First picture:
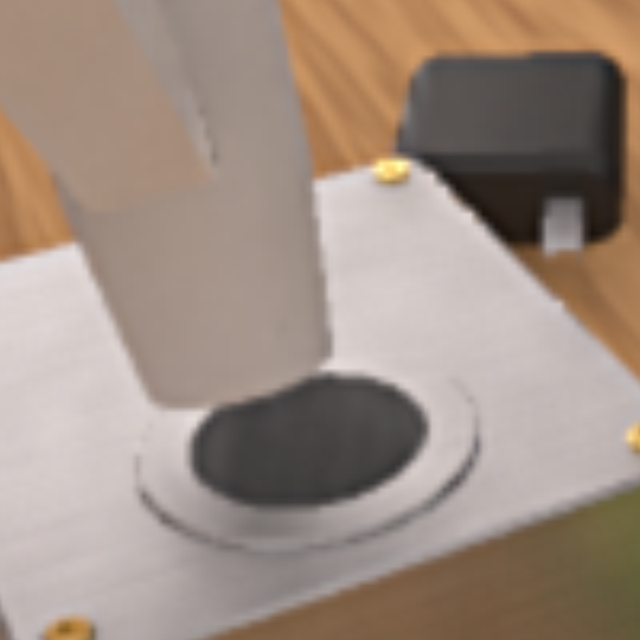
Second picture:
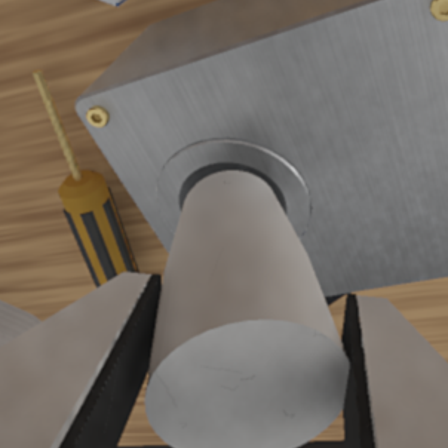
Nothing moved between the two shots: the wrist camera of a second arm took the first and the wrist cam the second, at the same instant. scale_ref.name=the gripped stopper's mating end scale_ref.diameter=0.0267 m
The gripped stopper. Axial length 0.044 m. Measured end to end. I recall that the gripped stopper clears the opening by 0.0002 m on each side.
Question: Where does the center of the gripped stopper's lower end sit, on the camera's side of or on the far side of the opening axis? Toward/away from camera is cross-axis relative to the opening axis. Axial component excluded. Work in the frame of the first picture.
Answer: Far side
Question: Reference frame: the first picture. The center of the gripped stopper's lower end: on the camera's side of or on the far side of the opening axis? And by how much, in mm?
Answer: Far side, 2 mm
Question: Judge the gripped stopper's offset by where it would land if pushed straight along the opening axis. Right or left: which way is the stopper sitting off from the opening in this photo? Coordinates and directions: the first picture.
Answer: left
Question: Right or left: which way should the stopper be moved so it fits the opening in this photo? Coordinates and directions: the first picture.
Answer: right
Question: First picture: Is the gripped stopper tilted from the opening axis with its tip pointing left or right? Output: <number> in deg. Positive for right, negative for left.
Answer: 5
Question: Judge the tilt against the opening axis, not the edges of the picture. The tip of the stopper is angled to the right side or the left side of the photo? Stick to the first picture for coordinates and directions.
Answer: It is angled to the right side.
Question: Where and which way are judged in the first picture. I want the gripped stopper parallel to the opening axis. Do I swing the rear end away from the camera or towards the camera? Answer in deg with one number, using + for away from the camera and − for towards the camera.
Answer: -15
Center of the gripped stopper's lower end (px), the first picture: (240, 371)
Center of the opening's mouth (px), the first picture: (309, 437)
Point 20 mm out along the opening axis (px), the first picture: (285, 286)
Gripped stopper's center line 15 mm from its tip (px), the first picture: (205, 244)
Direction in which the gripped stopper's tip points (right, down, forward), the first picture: [0.17, 0.92, 0.35]
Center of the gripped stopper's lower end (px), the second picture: (230, 211)
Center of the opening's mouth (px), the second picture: (232, 207)
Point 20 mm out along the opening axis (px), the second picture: (216, 269)
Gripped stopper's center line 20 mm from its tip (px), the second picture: (237, 273)
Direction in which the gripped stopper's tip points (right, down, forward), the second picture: [-0.13, -0.42, 0.90]
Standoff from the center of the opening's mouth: 9 mm
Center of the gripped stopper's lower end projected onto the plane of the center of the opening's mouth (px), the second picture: (237, 187)
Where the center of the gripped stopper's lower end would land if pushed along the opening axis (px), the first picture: (252, 436)
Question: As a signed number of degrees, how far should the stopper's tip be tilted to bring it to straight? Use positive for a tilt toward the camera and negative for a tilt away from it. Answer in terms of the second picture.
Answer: +10°
